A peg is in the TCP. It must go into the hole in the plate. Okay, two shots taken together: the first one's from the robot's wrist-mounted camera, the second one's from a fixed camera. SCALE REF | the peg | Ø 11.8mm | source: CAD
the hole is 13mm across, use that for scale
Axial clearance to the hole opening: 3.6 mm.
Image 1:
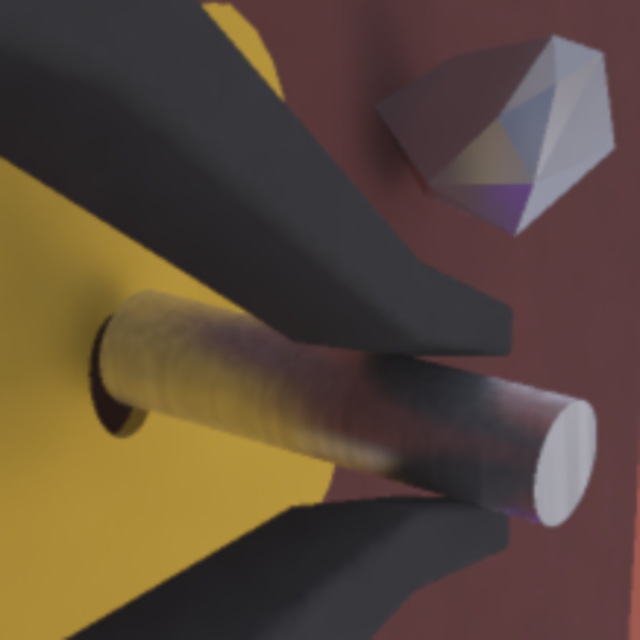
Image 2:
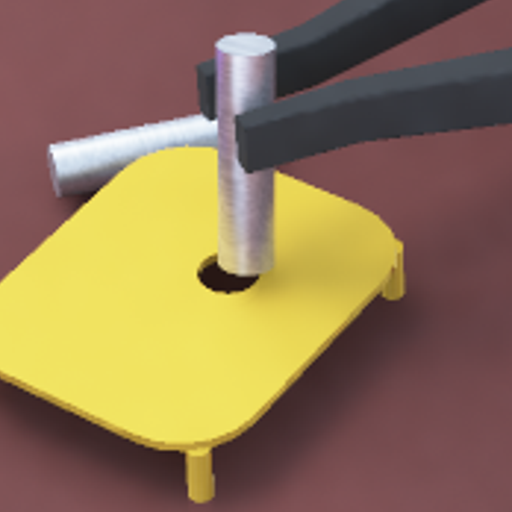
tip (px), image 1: (140, 347)
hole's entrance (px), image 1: (123, 374)
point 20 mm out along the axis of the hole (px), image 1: (305, 376)
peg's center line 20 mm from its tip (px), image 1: (307, 392)
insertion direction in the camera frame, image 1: [-0.98, -0.01, 0.22]
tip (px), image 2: (246, 262)
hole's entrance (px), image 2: (228, 272)
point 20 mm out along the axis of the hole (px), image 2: (224, 197)
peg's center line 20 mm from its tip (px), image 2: (246, 173)
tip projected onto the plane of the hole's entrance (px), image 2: (247, 275)
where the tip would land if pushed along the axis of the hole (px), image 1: (108, 346)

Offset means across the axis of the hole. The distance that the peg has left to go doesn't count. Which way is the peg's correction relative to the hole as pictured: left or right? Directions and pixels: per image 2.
Left

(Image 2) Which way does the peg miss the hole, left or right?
right

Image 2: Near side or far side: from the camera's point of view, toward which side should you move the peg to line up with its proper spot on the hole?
Far side

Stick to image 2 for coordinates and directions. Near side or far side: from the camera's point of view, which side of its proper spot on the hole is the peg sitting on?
Near side

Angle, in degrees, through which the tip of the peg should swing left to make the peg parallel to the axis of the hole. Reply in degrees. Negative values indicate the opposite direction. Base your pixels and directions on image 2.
-3

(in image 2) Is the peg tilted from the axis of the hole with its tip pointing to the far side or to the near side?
near side

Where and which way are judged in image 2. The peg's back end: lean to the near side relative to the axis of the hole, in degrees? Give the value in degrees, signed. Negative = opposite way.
-15
